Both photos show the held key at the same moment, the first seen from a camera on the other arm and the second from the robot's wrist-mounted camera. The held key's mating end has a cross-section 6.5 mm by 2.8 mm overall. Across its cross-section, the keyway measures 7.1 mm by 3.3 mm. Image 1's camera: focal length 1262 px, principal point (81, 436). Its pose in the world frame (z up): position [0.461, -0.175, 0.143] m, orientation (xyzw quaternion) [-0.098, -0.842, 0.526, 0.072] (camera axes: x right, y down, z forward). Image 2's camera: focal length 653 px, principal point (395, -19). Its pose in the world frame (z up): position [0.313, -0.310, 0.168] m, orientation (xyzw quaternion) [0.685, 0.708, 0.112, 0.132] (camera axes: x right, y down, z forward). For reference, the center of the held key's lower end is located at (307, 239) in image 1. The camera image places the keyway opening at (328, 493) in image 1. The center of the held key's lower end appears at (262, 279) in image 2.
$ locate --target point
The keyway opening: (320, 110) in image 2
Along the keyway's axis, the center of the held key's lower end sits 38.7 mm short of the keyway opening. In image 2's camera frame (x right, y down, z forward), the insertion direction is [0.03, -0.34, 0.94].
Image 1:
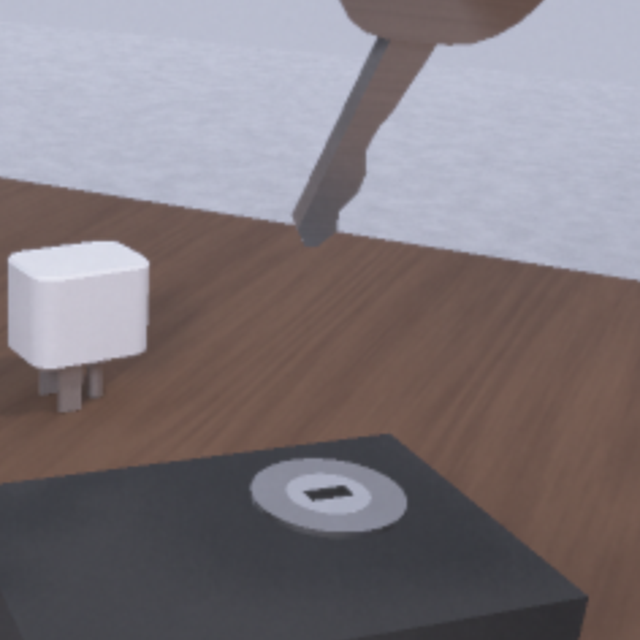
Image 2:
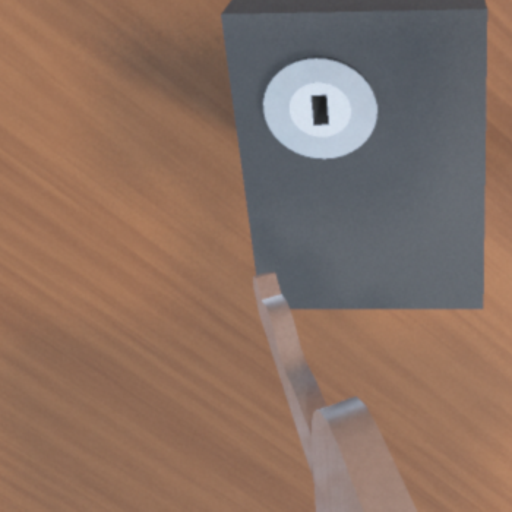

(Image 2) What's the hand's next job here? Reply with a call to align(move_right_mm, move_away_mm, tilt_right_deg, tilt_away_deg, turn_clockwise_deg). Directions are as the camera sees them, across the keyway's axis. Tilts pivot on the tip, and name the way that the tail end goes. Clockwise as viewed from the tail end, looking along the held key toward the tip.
align(1.6, -6.6, -22, 15, -2)
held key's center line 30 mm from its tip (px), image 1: (401, 53)
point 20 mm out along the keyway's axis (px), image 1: (342, 370)
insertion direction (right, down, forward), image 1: [-0.02, 0.90, 0.44]
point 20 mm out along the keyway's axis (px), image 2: (303, 170)
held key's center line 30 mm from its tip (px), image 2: (322, 446)
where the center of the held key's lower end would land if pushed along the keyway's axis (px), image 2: (305, 134)
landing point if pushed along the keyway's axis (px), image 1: (283, 487)
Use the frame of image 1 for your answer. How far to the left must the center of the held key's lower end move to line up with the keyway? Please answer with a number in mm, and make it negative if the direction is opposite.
-6.8
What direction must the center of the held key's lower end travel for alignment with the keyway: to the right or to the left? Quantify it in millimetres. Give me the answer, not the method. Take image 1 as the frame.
right, 6.8 mm
